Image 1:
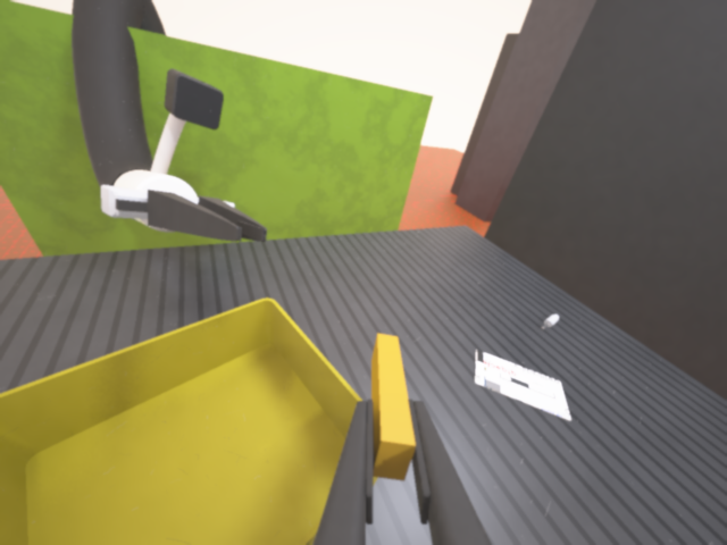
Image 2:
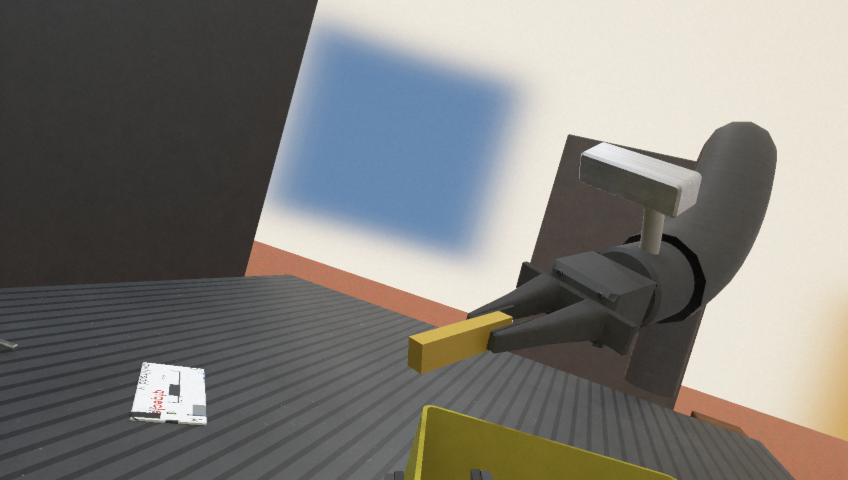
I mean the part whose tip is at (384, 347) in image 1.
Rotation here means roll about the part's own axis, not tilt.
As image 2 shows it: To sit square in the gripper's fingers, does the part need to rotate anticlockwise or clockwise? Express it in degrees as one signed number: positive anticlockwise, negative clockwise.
-11
